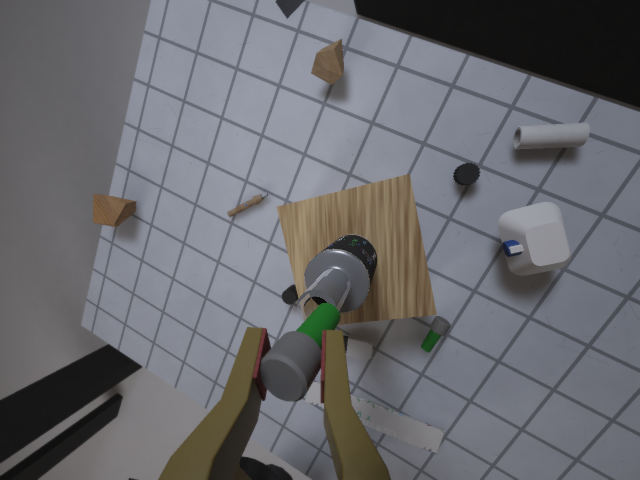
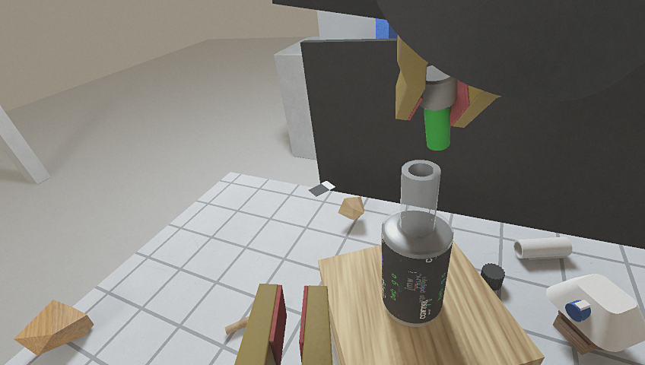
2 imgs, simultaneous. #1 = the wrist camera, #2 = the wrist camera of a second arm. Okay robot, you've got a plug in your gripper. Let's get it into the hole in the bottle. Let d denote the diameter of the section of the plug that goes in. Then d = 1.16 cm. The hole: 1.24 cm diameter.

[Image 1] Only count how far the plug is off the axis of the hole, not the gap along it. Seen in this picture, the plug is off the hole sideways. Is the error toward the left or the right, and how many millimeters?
Toward the right, 8.3 mm
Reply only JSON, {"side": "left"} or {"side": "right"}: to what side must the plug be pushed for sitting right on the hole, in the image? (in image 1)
{"side": "left"}
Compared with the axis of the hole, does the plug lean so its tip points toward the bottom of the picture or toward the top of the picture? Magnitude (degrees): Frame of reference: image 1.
8 degrees up
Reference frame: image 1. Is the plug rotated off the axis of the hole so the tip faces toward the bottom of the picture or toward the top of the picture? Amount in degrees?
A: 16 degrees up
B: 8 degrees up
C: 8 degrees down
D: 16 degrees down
B
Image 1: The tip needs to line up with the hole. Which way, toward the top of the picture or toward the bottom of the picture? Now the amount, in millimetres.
3.7 mm down
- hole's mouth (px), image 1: (316, 309)
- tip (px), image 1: (328, 314)
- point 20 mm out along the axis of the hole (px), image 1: (302, 329)
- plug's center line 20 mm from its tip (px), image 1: (306, 344)
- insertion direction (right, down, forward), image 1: [0.27, -0.16, 0.95]
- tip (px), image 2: (438, 143)
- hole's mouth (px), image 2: (420, 169)
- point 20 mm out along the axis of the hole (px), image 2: (423, 133)
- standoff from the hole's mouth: 11.9 mm
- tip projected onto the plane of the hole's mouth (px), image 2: (435, 164)
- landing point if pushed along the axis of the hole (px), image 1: (334, 303)
